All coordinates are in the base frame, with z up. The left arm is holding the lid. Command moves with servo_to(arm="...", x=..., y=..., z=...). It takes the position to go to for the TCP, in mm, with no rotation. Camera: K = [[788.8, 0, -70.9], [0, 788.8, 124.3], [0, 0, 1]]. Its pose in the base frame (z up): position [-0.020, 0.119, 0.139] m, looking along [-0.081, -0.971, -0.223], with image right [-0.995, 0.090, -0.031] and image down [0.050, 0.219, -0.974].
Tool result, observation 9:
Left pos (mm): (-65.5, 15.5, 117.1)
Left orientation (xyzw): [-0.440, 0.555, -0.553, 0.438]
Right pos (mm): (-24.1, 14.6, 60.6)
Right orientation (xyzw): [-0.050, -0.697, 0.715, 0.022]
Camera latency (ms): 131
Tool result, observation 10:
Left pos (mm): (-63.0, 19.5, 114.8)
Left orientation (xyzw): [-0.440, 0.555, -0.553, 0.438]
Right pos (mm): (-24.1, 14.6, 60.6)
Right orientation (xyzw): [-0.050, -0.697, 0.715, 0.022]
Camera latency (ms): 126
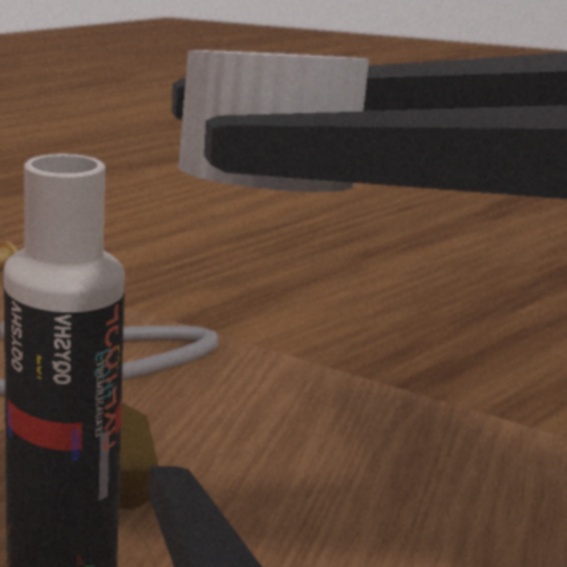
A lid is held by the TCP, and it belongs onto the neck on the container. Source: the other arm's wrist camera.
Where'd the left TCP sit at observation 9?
(-65.5, 15.5, 117.1)
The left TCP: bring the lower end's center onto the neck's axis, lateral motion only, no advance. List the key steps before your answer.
Now at (-63.0, 19.5, 114.8)
Move by (17.0, -37.8, 0.0)
x: -63.0 + 17.0 = -46.0
y: 19.5 - 37.8 = -18.3
z: 114.8 + 0.0 = 114.8
=> servo_to(arm="left", x=-46.0, y=-18.3, z=114.8)
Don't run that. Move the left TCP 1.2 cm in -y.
servo_to(arm="left", x=-63.0, y=7.5, z=114.8)
